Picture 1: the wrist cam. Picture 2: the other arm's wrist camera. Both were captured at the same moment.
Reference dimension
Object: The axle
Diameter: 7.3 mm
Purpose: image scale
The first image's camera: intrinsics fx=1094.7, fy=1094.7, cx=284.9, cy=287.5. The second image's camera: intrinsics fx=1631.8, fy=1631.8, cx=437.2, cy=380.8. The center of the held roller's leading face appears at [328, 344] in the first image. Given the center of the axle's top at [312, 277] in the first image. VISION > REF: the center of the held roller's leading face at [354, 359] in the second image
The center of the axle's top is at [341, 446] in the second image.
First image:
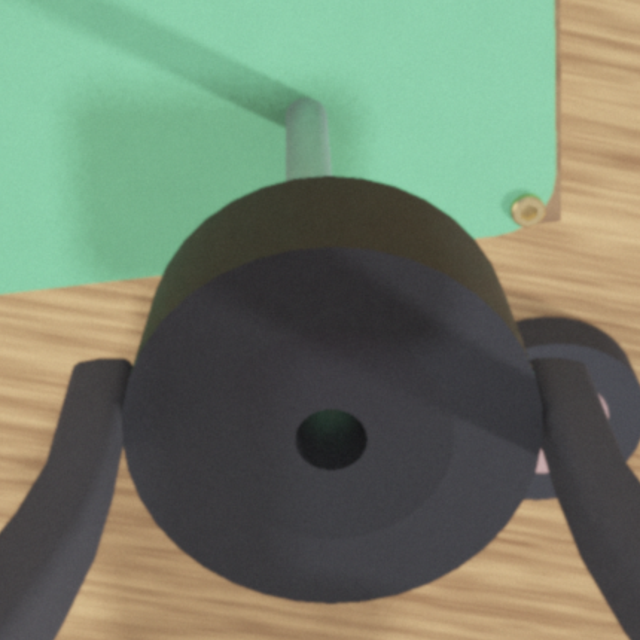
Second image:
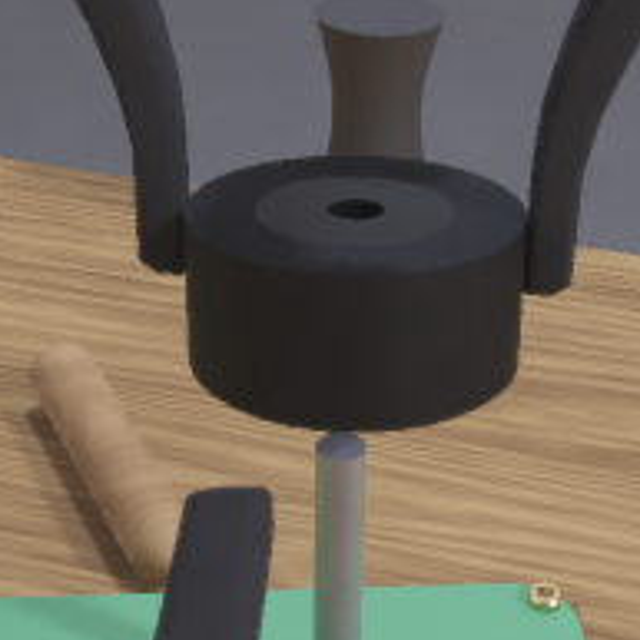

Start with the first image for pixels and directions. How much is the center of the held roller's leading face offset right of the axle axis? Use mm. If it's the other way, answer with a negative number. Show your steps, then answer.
Leading end at [328, 344], axle at [312, 277]
Gap along the axis ≈ 15.1 mm
Pushed straight on, it lands at [324, 281]
Its miss has a component of 11.7 px right
Scale that way ≈ 7.36 px/mm
Offset = 11.7 / 7.36 = 1.6 mm
So: +1.6
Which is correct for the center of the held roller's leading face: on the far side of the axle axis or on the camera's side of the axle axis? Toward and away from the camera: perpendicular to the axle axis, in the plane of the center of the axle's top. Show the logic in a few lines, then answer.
The first image: leading end at [328, 344], axle at [312, 277]
The second image: leading end at [354, 359], axle at [341, 446]
Let g be the gap along the axis, d the offset away from the first image's camera, and s the offset to the right in the first image
s ≈ 1.6 mm
In the first image it looks 8.4 mm out along the axis: 0.52 g + 0.86 d - 0.01 s = 8.4
In the second image it looks 11.9 mm out along the axis: 0.82 g - 0.57 d - 0.01 s = 11.9
Solving: g = 15.0 mm, d = 0.7 mm
So: far side
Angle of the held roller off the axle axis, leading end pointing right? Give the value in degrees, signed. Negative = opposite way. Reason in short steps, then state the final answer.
Leading end at [328, 344]
20 mm back along its center line: [331, 431]
If it were straight, that would be at [334, 448]
The difference has a component of 2.9 px left
At about 9.24 px/mm, that's 2.9 / 9.24 = 0.3 mm
Its back end leans asin(0.3 / 20) = 1° that way, so its leading end points right
So: +1
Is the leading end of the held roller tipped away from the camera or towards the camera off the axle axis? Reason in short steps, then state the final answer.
Leading end at [328, 344]
20 mm back along its center line: [331, 431]
If it were straight, that would be at [334, 448]
The difference has a component of 16.0 px towards the camera
At about 7.18 px/mm, that's 16.0 / 7.18 = 2.2 mm
Its back end leans asin(2.2 / 20) = 6° that way, so its leading end points away from the camera
So: away
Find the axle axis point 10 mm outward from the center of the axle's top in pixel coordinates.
[314, 317]
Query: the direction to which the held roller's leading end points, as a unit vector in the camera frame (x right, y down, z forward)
[0.02, -0.43, 0.90]
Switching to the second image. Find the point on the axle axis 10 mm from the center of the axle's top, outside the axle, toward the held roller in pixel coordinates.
[342, 387]
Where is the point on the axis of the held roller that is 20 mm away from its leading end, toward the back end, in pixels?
[355, 221]
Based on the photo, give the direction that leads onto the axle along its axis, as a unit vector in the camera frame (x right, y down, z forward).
[-0.05, 0.84, 0.54]
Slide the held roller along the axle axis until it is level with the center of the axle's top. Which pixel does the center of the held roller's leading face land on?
[352, 449]
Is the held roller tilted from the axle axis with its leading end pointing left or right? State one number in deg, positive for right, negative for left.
+1
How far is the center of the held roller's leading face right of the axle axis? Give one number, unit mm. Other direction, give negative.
+1.6
